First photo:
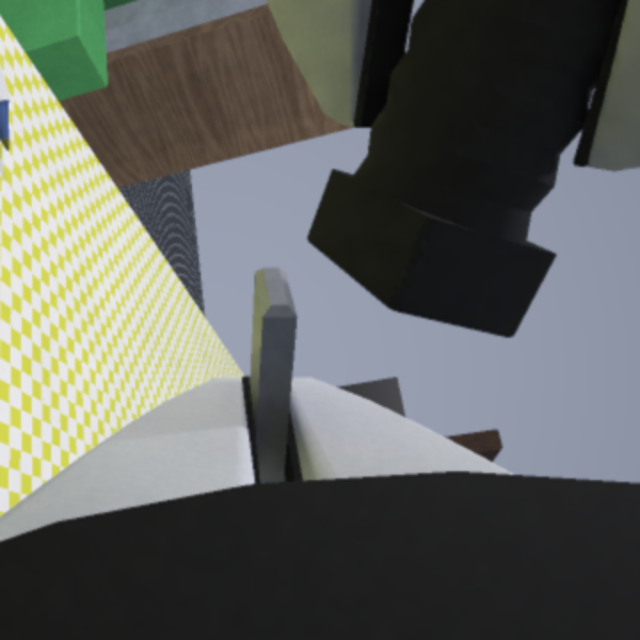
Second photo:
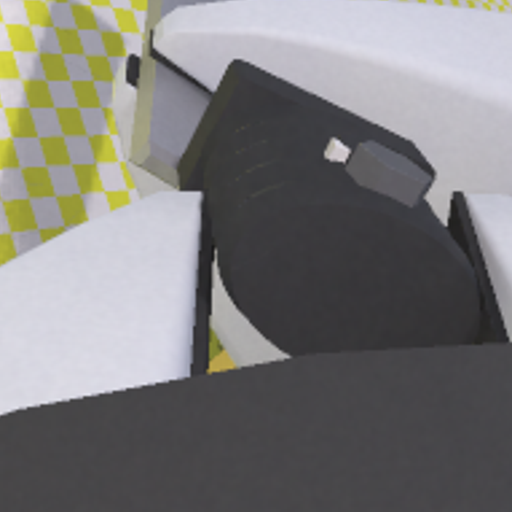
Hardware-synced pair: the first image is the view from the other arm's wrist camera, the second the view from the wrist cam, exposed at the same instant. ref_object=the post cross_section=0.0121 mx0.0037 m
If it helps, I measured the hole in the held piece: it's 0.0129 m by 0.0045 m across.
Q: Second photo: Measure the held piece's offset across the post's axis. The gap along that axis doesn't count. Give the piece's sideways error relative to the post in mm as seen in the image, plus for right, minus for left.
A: +12.4 mm

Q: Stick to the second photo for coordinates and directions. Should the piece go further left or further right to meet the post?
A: left

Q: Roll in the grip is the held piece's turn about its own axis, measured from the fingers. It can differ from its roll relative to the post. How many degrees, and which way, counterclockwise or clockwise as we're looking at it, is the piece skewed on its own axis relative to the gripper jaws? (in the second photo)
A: 26.5 degrees clockwise

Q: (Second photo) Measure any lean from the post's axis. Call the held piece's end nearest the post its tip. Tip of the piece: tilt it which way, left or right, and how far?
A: 5.0° to the right

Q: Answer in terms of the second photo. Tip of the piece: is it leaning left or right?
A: Left.

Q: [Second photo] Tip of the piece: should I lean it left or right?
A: Right.

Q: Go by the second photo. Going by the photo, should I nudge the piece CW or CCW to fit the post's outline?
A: Nudge it 11.0° CW.

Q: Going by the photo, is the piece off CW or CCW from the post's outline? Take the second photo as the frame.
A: It's off 11.0° CCW.

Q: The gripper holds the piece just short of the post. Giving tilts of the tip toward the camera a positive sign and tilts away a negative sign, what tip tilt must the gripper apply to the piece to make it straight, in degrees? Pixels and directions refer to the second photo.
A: +17.5°

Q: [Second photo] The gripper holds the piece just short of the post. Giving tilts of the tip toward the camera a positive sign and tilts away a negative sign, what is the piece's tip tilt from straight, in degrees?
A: -17.5°

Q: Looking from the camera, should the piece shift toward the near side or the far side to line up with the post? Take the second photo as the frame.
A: Far side

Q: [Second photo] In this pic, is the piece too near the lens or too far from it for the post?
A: Too near
